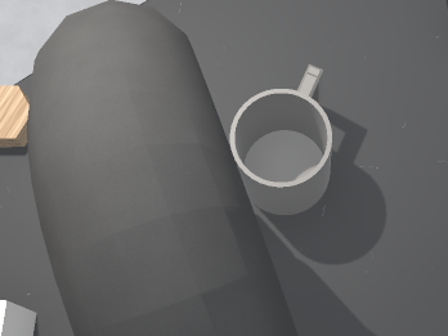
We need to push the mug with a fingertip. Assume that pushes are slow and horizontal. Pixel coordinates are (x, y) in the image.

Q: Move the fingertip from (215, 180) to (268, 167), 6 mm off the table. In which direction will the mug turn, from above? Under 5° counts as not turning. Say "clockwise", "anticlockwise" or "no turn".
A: no turn
